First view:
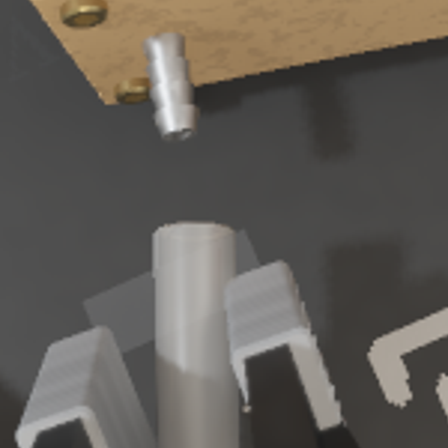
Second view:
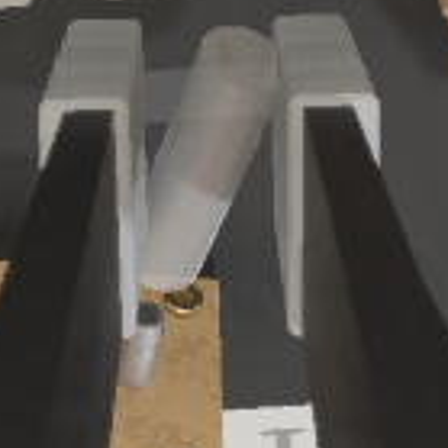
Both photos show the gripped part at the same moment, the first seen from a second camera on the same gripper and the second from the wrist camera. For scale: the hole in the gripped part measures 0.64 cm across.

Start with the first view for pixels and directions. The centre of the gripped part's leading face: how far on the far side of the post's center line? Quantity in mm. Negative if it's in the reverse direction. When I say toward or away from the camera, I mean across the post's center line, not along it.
-2
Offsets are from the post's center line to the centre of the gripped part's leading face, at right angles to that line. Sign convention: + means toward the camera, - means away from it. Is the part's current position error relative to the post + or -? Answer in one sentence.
The error is +.
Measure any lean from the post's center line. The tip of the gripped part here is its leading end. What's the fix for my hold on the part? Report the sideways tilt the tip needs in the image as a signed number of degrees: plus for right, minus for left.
-8.2°
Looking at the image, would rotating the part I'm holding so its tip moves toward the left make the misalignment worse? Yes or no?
No
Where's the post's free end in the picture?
(179, 135)
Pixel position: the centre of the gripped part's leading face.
(194, 231)
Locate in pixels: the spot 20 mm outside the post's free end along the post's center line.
(204, 283)
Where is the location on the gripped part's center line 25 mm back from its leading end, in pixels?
(197, 429)
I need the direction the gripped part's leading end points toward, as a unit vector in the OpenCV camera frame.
[-0.01, -0.99, 0.15]
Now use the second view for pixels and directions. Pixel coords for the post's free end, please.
(146, 314)
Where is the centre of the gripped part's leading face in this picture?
(158, 260)
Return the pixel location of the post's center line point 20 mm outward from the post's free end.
(166, 213)
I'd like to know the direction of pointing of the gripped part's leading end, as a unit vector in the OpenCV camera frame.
[-0.26, 0.72, 0.65]
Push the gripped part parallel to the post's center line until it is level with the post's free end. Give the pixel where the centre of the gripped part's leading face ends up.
(144, 327)
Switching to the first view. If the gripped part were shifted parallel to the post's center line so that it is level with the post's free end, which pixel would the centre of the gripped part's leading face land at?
(177, 129)
